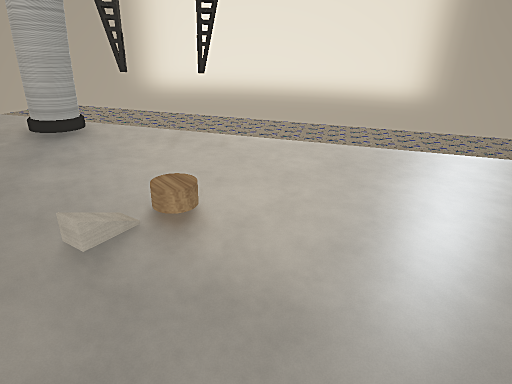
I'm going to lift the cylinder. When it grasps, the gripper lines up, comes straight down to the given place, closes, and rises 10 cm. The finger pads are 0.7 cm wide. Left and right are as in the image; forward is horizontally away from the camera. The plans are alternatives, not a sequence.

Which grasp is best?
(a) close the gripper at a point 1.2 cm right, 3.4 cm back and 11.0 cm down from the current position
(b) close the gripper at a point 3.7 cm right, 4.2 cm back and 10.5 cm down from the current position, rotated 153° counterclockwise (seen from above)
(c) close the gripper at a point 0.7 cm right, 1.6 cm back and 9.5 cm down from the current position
(a)

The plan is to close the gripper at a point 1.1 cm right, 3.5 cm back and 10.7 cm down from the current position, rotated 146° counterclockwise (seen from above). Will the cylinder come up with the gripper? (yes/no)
yes
